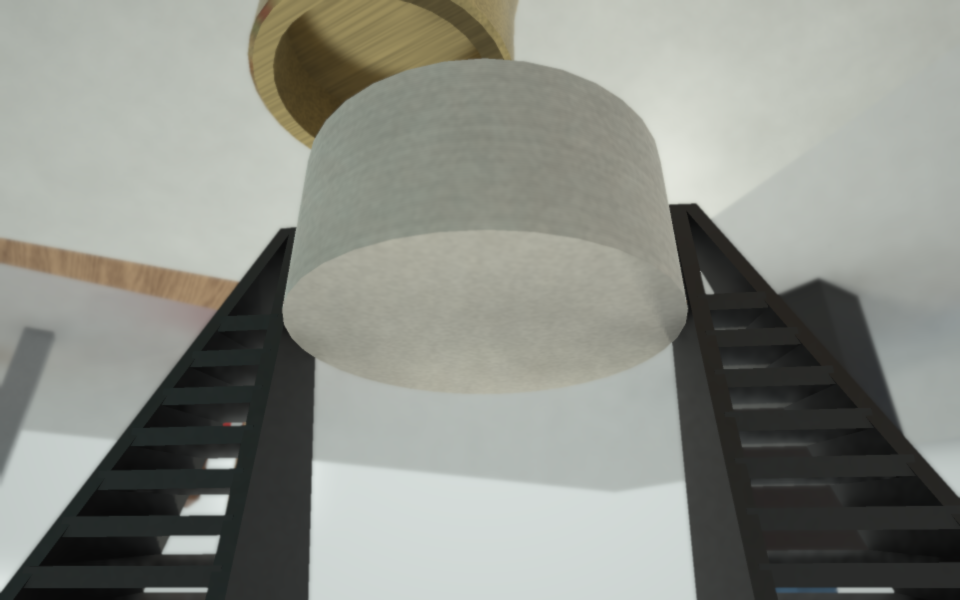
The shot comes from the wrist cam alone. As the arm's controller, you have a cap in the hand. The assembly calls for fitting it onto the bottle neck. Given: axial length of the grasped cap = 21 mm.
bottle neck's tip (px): (385, 95)
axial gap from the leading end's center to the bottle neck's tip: 22 mm

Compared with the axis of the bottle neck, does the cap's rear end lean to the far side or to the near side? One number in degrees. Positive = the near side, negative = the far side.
0

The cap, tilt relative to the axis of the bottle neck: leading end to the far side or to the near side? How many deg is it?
0°

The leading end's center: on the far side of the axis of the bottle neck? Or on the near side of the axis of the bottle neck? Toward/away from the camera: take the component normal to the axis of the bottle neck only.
near side

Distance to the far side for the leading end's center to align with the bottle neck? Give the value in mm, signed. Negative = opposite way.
+4
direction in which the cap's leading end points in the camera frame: [0.00, -0.90, 0.45]
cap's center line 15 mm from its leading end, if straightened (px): (483, 293)
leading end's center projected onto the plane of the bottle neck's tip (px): (484, 85)
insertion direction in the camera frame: [0.00, -0.90, 0.44]

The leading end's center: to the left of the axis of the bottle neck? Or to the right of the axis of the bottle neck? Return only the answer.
right

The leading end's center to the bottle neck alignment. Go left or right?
left

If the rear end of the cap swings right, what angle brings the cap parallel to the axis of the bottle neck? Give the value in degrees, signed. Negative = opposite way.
0

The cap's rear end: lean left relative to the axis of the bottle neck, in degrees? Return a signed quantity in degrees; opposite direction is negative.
0
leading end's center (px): (483, 198)
